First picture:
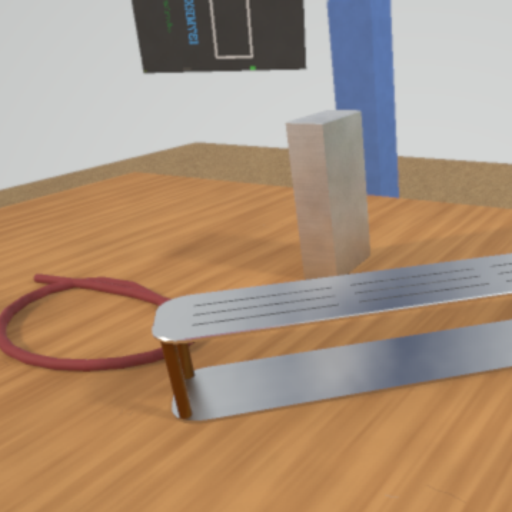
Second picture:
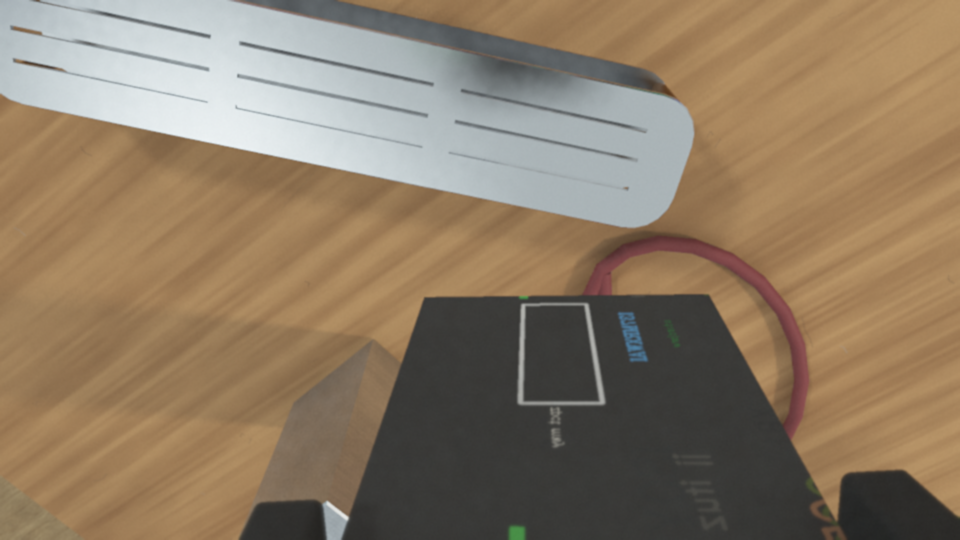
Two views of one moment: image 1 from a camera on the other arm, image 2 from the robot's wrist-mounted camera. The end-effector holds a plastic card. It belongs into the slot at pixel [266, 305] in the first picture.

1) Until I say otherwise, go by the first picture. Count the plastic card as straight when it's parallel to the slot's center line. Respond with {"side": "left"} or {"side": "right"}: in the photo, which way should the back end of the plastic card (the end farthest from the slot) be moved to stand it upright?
{"side": "left"}
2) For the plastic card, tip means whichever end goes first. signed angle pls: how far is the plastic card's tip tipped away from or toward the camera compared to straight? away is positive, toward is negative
+5°
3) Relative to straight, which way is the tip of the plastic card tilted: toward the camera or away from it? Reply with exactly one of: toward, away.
away
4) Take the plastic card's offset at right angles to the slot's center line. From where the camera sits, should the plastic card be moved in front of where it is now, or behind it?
in front
